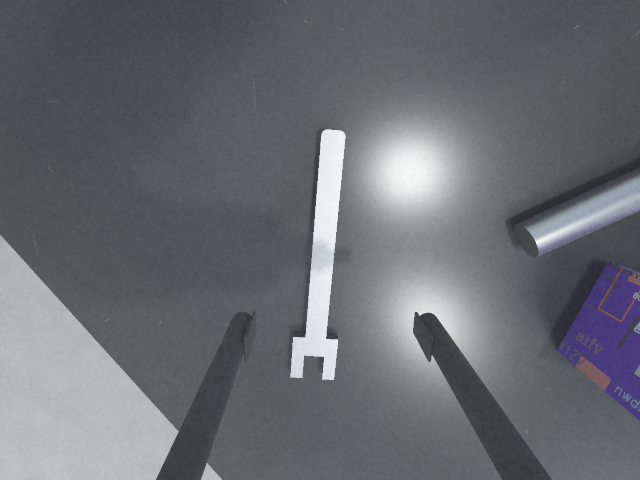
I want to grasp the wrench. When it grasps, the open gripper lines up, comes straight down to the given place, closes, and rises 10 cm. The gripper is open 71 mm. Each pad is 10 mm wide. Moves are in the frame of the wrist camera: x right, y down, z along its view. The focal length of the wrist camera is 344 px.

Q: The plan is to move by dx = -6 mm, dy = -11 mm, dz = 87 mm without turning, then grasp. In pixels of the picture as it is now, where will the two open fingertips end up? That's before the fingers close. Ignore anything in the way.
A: (271, 276) and (372, 277)

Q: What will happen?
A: It's held firmly, and lifts cleanly.
